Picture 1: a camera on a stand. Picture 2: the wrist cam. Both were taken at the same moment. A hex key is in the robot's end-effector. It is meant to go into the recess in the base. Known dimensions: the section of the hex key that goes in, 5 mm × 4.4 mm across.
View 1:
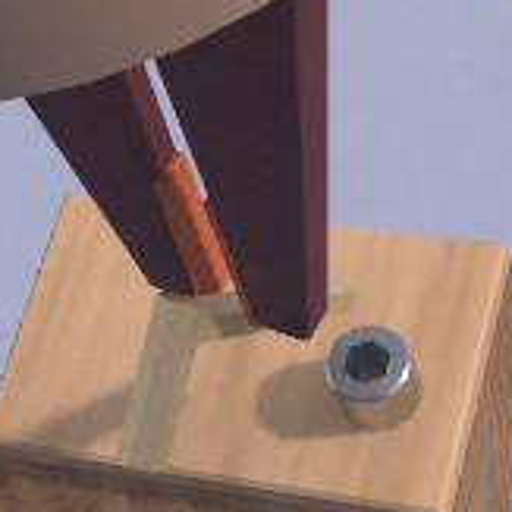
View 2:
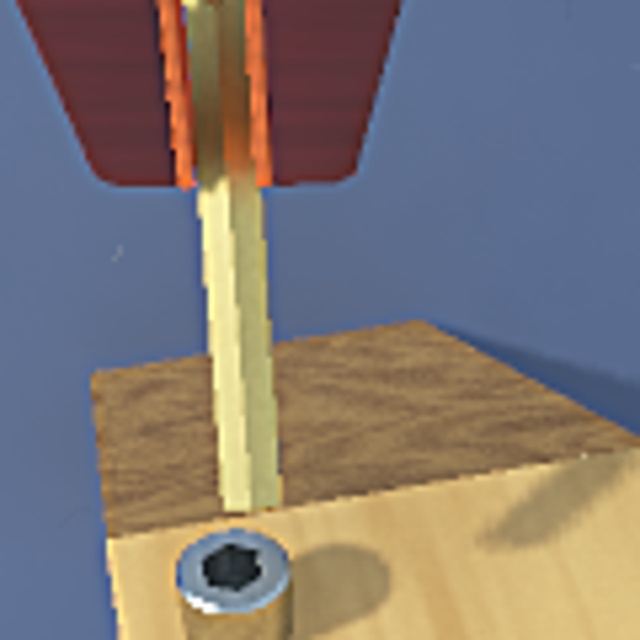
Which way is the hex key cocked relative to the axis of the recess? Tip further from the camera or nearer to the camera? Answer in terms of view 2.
Nearer
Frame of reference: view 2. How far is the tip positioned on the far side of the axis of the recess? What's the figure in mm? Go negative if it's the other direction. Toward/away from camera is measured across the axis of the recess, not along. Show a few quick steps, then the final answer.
View 2: tip at [253, 507], recess at [232, 567]
View 1: tip at [338, 294], recess at [367, 361]
Let g be the gap along the axis, d the offset away from view 2's camera, and s the offset to the right in view 2
s ≈ 2.2 mm
In view 2 it looks 4.4 mm out along the axis: 0.68 g + 0.73 d - 0.01 s = 4.4
In view 1 it looks 7.7 mm out along the axis: 0.51 g - 0.65 d + 0.56 s = 7.7
Solving: g = 9.3 mm, d = -2.6 mm
Answer: -2.6
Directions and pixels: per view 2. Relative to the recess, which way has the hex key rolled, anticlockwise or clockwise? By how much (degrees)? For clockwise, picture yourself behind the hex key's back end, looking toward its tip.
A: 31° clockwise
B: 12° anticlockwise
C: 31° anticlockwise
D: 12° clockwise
D
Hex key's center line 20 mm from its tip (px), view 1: [259, 309]
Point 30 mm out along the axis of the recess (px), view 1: [304, 219]
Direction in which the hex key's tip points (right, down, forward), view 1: [0.45, 0.11, 0.88]
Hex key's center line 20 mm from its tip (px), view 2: [234, 242]
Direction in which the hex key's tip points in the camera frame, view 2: [0.06, 0.97, 0.23]
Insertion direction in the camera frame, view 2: [0.04, 0.67, 0.74]
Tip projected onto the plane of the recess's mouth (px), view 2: [261, 588]
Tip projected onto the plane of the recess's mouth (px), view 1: [356, 336]
